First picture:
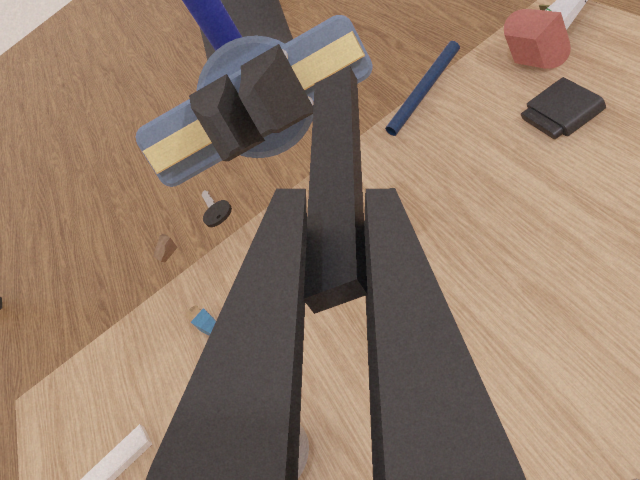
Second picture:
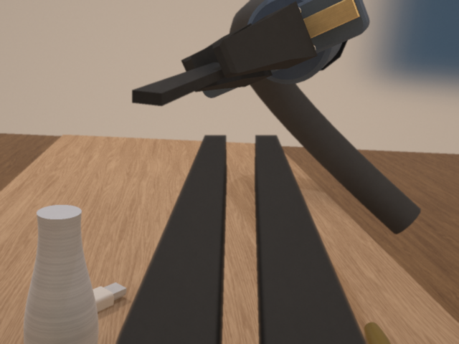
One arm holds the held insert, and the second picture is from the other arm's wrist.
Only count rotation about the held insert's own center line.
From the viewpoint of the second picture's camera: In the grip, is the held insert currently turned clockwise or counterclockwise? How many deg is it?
Clockwise, 27.5°
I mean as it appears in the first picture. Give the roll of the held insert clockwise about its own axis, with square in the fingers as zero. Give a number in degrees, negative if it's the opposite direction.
-27.5
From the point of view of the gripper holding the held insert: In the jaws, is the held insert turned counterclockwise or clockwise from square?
Counterclockwise
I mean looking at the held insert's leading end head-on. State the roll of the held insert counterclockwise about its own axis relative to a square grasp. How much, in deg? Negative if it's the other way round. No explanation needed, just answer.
-27.5
